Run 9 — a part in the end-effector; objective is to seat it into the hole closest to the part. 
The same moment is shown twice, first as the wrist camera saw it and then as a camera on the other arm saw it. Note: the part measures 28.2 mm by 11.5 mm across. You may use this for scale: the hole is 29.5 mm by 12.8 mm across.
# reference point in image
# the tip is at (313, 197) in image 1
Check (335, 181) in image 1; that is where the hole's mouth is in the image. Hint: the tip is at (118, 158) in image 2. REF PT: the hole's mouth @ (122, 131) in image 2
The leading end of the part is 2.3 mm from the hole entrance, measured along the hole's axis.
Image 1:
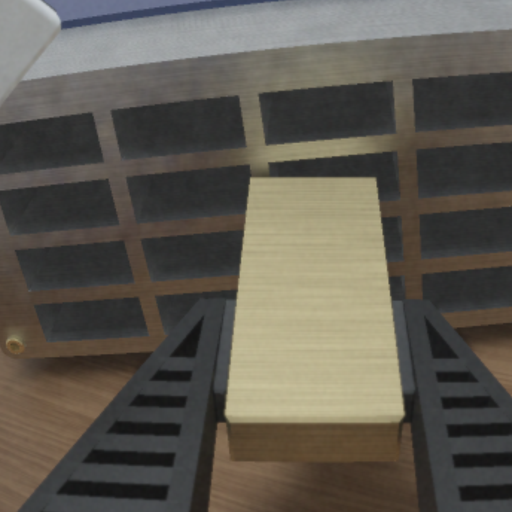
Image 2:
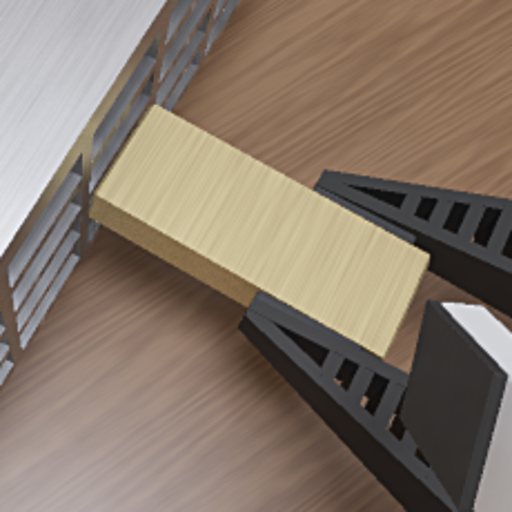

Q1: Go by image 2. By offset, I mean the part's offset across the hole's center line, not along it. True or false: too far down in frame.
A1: True
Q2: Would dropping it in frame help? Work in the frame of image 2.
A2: No
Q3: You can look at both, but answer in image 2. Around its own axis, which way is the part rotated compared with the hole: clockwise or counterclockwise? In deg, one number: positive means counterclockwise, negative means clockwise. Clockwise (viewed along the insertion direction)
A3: -6.1
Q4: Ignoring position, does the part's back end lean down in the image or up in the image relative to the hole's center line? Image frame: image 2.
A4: Down
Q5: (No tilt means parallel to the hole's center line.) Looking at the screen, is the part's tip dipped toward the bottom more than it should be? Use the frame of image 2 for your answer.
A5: No
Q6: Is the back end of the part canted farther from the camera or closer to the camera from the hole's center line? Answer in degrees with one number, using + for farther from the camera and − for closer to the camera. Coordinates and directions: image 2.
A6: 4.1
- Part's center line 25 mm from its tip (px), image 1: (313, 263)
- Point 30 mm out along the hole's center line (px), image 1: (337, 251)
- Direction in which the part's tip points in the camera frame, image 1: [-0.01, -0.58, 0.81]
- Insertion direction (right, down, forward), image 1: [-0.01, -0.52, 0.85]
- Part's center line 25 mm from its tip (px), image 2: (213, 211)
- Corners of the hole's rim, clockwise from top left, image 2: (155, 69), (150, 97), (90, 193), (91, 169)
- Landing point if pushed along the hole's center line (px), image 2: (110, 154)
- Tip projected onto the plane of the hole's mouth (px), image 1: (313, 192)
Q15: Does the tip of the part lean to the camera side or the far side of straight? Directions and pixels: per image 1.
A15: It leans to the camera side, by 4.5°.
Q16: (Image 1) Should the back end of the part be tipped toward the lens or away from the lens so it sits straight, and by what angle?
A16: Toward the lens, 4.5°
